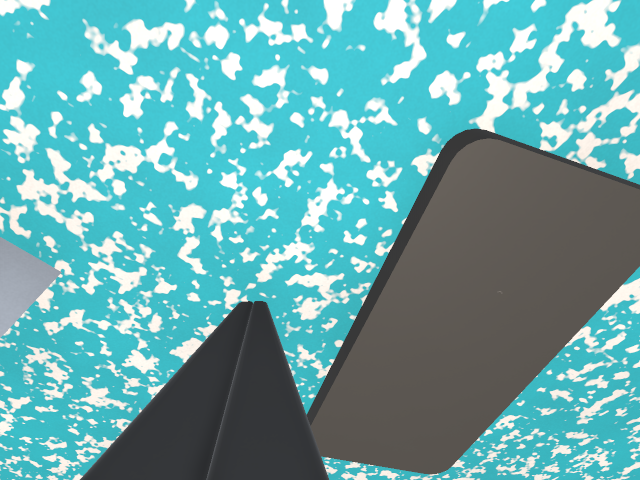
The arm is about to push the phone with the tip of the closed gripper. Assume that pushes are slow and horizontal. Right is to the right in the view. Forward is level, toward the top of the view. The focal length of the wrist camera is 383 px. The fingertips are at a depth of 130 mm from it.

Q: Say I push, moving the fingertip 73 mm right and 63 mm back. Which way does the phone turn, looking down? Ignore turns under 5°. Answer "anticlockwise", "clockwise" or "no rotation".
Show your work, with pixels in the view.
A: The push goes from (253, 306) to (437, 416).
In the view, it goes mostly right.
The center of mass is at (447, 348).
The push's line passes below the center of mass.
Pushing right, below the center of mass, turns it counterclockwise.
Answer: anticlockwise
